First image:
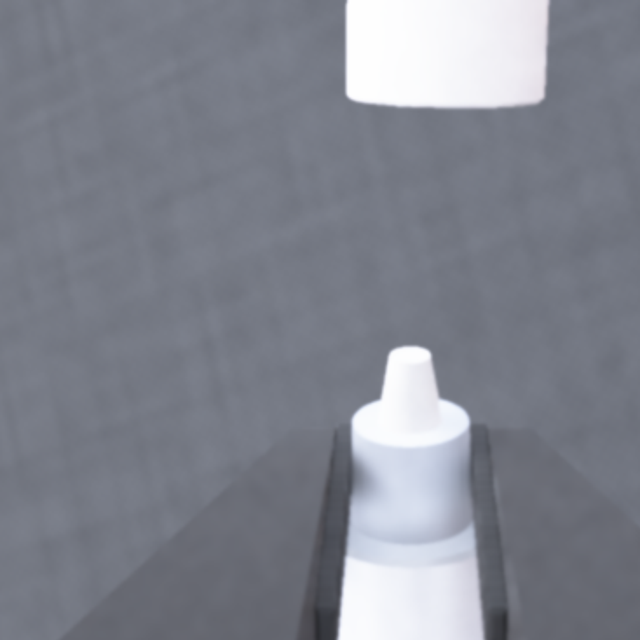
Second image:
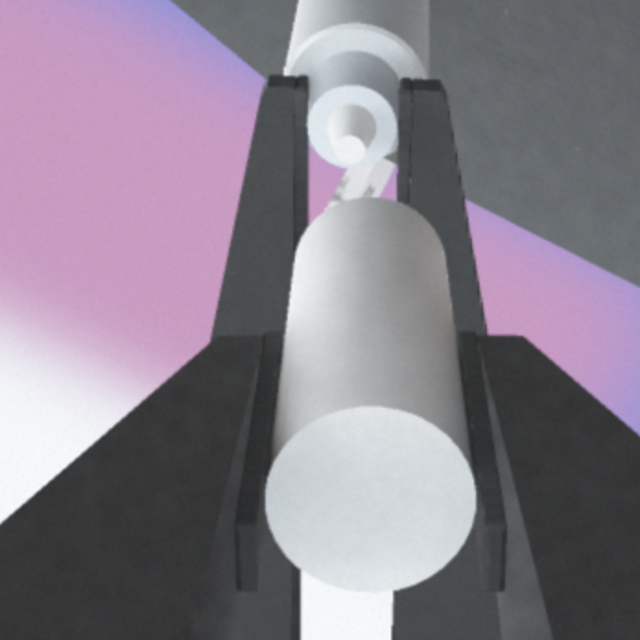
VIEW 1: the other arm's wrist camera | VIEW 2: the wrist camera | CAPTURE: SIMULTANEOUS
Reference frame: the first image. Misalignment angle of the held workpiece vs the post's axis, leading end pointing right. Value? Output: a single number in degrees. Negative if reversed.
-1
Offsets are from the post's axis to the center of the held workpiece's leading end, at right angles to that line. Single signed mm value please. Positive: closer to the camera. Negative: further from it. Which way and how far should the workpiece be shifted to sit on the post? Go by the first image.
-3
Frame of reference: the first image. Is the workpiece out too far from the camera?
No
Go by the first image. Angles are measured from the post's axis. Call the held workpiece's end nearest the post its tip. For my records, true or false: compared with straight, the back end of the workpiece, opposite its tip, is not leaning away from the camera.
False
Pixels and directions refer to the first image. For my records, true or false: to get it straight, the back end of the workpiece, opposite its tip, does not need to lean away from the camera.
True
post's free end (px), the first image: (410, 355)
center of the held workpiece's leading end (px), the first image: (445, 98)
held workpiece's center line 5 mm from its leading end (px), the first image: (447, 39)
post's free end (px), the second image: (349, 150)
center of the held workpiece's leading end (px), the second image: (370, 268)
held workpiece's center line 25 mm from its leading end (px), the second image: (370, 355)
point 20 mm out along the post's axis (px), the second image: (342, 222)
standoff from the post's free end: 25 mm
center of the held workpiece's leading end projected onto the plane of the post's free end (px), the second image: (376, 172)
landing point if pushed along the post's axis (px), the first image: (445, 366)
